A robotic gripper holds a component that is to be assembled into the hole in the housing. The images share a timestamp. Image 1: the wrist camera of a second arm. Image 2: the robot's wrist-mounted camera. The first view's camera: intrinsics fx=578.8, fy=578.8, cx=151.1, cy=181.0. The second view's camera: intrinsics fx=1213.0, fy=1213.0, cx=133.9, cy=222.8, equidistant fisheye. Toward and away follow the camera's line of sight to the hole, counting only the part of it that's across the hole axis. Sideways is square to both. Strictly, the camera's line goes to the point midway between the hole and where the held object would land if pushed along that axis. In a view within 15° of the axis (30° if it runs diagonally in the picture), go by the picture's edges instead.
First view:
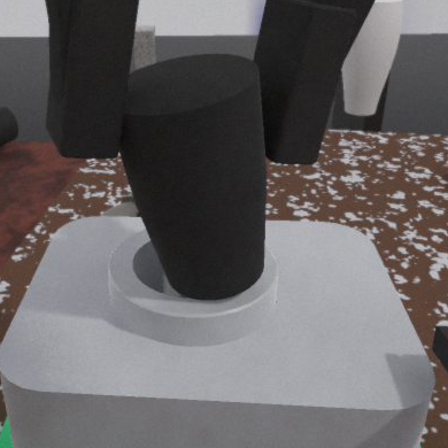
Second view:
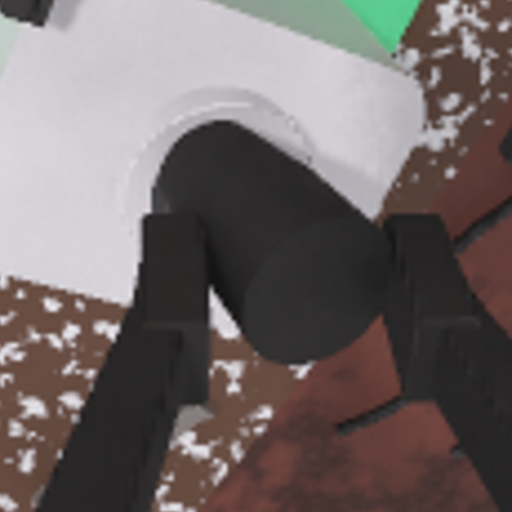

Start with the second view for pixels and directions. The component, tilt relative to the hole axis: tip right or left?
Left
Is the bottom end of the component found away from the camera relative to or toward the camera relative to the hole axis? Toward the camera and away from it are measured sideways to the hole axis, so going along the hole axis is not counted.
Toward
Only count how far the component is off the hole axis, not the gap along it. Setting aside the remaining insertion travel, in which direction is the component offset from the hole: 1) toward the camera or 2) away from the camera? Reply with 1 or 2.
1
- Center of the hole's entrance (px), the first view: x=192, y=262
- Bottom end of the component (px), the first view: x=214, y=267
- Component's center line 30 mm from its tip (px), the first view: x=188, y=126
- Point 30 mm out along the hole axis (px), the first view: x=193, y=120
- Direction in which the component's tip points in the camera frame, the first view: [0.20, 0.85, 0.48]
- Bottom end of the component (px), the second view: x=210, y=171
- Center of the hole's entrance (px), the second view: x=219, y=193
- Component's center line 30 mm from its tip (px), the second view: x=295, y=264
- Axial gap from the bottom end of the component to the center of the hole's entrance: 2 mm
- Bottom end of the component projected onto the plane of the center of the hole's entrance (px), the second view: x=207, y=165
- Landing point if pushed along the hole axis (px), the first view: x=214, y=275
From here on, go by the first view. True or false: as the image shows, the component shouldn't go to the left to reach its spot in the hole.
False
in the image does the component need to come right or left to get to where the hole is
left
